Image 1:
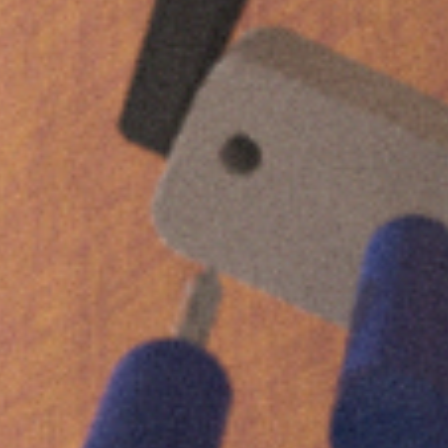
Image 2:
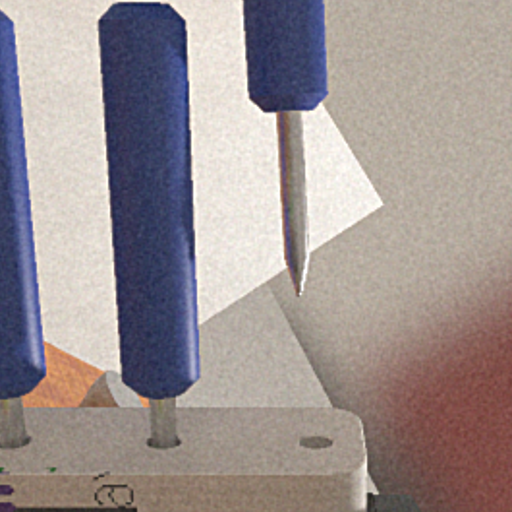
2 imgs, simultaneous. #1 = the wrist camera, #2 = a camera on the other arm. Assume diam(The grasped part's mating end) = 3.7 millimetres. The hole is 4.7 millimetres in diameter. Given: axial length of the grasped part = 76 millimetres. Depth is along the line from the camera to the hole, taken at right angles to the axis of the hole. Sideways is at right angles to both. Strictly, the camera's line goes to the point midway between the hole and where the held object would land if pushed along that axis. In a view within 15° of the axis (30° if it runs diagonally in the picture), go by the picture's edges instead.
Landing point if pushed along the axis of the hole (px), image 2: (299, 424)
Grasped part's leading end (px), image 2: (298, 296)
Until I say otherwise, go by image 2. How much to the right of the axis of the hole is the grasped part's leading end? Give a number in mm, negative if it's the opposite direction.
-2.4
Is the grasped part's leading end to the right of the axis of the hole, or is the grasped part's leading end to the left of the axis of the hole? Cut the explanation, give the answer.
Left
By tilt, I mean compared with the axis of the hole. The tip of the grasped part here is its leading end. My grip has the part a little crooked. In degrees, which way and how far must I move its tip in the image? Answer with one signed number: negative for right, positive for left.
2.9°
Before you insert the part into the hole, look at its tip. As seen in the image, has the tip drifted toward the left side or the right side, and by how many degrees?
The right side, 2.9 degrees
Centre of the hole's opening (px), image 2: (315, 441)
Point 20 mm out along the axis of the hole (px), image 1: (214, 205)
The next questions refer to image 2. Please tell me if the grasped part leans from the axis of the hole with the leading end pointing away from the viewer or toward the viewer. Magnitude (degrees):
Toward, 4.8°
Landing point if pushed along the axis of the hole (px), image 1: (238, 213)
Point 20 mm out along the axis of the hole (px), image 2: (316, 304)
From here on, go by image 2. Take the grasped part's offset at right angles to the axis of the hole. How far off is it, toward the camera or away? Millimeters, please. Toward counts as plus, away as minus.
-6.2 mm
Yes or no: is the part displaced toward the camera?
No
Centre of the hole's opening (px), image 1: (240, 156)
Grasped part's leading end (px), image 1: (212, 268)
